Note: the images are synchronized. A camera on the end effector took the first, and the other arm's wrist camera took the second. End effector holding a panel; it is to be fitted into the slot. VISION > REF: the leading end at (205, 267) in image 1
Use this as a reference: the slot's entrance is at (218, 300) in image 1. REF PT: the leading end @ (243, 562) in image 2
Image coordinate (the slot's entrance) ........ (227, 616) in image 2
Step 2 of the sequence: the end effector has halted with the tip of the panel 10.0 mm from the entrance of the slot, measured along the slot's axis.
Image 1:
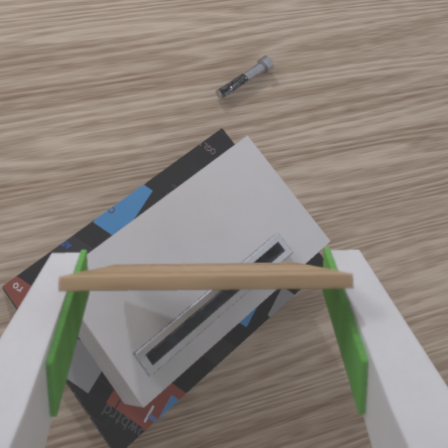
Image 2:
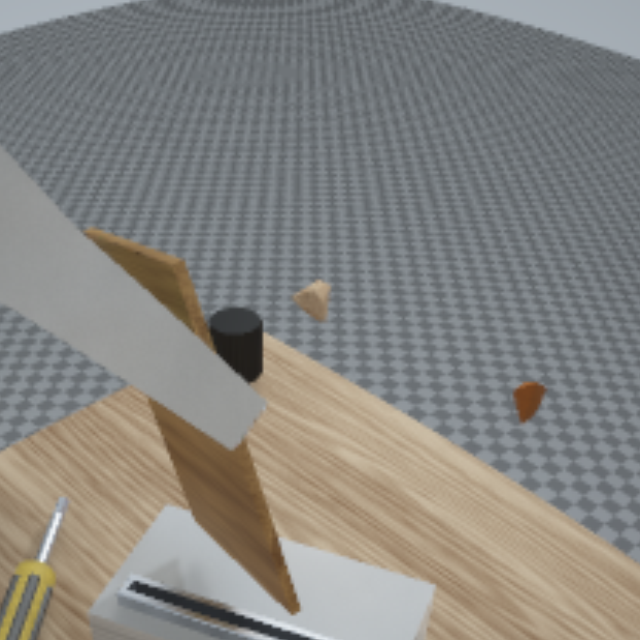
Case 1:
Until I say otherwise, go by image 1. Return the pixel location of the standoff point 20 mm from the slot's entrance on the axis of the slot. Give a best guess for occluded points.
(236, 293)
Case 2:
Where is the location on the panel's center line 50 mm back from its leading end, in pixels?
(205, 273)
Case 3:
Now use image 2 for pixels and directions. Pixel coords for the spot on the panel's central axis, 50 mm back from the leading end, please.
(186, 405)
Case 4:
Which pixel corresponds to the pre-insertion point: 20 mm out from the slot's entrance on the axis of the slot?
(225, 565)
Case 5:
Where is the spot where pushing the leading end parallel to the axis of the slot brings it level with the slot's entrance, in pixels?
(244, 588)
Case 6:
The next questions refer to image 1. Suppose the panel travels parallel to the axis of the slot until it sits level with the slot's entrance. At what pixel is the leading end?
(197, 271)
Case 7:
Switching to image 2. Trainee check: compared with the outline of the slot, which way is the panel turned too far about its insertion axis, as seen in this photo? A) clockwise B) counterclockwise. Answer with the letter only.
A
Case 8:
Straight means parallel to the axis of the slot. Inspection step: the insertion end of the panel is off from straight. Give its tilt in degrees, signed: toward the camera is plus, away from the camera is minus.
9°
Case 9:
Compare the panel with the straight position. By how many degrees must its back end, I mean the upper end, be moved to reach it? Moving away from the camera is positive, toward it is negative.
-9°
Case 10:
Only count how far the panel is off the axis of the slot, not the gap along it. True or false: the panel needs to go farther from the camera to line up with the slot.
False
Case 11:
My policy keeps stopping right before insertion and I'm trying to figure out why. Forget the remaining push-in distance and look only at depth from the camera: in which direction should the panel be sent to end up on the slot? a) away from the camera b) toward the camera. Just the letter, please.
b
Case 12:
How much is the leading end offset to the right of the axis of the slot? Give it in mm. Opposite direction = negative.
5.0
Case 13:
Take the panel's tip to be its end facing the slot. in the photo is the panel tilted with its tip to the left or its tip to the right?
right
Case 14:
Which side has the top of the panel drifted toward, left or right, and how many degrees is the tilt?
Left, 15°
